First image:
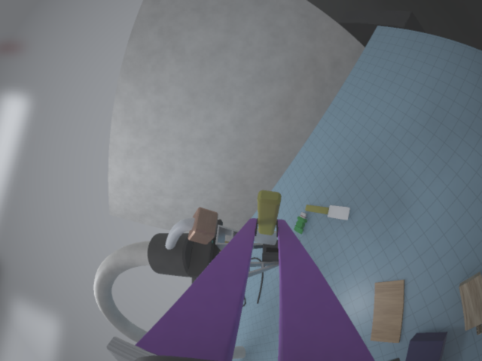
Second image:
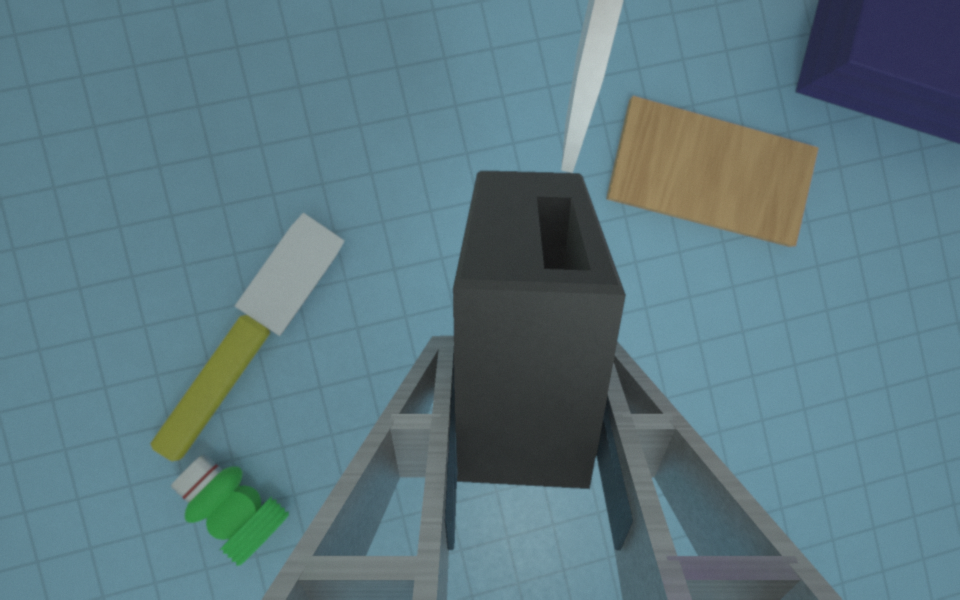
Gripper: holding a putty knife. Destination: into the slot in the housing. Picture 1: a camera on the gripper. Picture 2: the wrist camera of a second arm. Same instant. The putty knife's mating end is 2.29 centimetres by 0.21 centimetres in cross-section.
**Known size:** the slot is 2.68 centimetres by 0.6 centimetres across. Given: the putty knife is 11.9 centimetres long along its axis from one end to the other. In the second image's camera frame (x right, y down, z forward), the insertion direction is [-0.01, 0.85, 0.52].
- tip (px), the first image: [265, 243]
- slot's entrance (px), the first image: [277, 250]
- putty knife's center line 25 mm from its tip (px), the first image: [265, 237]
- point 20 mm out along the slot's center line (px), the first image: [278, 244]
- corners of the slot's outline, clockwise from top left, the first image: [266, 247], [288, 248], [288, 252], [265, 252]
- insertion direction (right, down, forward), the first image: [0.08, 0.64, 0.77]
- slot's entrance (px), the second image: [559, 228]
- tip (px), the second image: [568, 144]
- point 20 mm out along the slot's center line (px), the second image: [573, 85]
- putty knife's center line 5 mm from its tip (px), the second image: [579, 95]
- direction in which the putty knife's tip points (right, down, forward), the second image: [-0.15, 0.84, 0.51]
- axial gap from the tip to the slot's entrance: 16.3 mm
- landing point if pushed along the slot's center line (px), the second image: [555, 276]
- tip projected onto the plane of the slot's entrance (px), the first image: [264, 248]
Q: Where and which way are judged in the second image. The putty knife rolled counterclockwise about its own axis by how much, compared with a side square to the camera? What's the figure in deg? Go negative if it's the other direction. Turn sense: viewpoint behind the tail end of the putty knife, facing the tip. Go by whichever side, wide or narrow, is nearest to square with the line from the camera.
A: 2
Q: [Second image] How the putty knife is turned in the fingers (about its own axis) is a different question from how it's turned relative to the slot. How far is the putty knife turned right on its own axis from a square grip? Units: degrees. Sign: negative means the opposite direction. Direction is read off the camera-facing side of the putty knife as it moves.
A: -6
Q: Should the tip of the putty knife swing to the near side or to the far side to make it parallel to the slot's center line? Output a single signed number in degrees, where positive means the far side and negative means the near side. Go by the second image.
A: 1
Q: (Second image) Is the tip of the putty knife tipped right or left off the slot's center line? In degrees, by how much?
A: 8° left
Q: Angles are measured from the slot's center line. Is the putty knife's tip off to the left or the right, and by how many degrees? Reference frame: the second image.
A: The left, 8°
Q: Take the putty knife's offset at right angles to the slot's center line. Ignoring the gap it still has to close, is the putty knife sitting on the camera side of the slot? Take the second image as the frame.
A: Yes
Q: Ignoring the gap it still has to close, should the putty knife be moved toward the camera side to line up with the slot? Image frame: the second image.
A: No
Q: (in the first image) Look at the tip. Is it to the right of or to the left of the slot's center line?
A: left
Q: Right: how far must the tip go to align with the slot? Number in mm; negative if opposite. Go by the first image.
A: 15.3
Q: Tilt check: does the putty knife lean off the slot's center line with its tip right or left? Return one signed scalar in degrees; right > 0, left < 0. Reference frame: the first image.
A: -1
